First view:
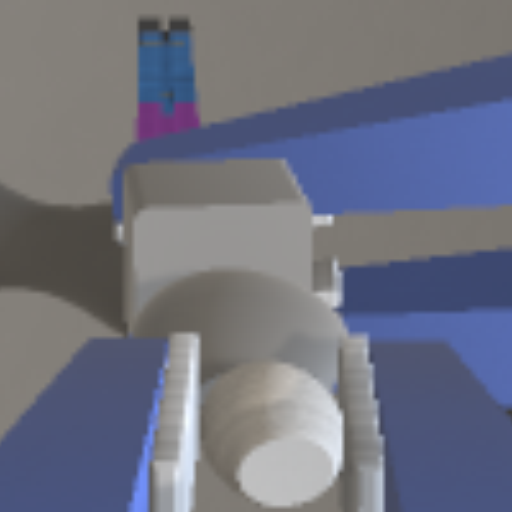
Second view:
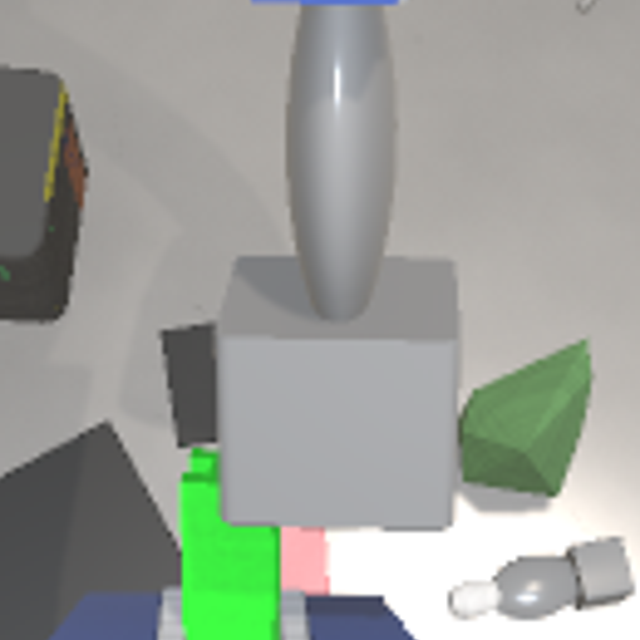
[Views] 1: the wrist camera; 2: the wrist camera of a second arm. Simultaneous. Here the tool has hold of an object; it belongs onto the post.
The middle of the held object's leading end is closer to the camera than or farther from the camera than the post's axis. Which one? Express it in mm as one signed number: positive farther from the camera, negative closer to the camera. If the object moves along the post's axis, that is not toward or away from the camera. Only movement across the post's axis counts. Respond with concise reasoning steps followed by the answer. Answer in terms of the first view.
The first view: leading end at (206, 238), post at (172, 315)
The second view: leading end at (340, 476), post at (230, 466)
Let g be the gap along the axis, d the offset away from the first view's camera, and s the offset to the right in the first view
s ≈ 3.6 mm
In the first view it looks -7.0 mm out along the axis: 0.37 g + 0.93 d - 0.03 s = -7.0
In the second view it looks -0.8 mm out along the axis: 0.93 g + 0.02 d - 0.38 s = -0.8
Solving: g = 0.8 mm, d = -7.7 mm
=> -7.7
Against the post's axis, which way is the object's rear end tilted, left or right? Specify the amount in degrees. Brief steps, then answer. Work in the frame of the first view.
Leading end at (206, 238)
30 mm back along its center line: (251, 369)
If it were straight, that would be at (218, 369)
The difference has a component of 33.0 px right
At about 13.19 px/mm, that's 33.0 / 13.19 = 2.5 mm
Its rear end leans asin(2.5 / 30) = 5° that way, so its leading end points left
=> right, 5°
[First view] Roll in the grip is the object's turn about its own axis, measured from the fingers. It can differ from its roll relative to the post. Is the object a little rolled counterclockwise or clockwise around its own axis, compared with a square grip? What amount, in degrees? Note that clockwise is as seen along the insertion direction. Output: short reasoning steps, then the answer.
Across its leading end, its midline runs from (123, 241) to (287, 234)
Square in the fingers, that would run from (123, 241) to (287, 234)
So it's rolled about 0°
=> 0°
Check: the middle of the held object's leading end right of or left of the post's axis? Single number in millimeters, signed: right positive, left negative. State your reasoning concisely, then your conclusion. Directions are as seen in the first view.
Leading end at (206, 238), post at (172, 315)
Gap along the axis ≈ 0.8 mm
Pushed straight on, it lands at (205, 235)
Its miss has a component of 38.1 px right
Scale that way ≈ 10.67 px/mm
Offset = 38.1 / 10.67 = 3.6 mm
=> +3.6
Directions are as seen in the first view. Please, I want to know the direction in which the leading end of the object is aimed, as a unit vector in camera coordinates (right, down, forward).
[-0.17, -0.25, 0.95]
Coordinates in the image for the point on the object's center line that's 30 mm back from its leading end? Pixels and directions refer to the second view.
(342, 43)
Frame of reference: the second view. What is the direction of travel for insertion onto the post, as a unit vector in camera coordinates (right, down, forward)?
[0.01, 0.95, 0.31]
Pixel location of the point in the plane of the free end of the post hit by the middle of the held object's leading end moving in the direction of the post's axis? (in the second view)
(340, 487)
